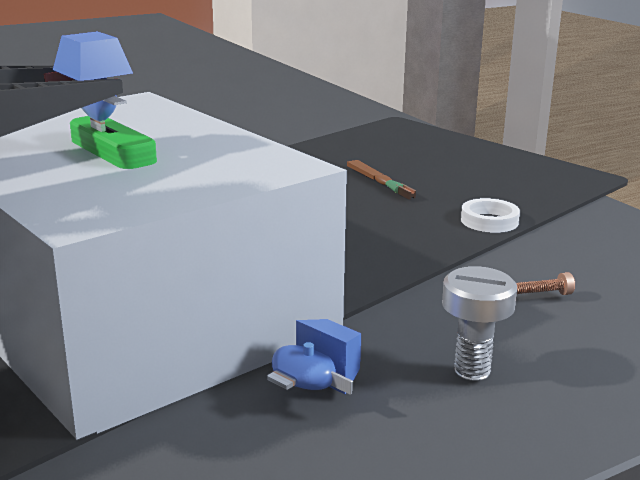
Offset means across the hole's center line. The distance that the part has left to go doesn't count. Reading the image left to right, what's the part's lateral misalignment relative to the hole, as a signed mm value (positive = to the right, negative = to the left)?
-3.9 mm
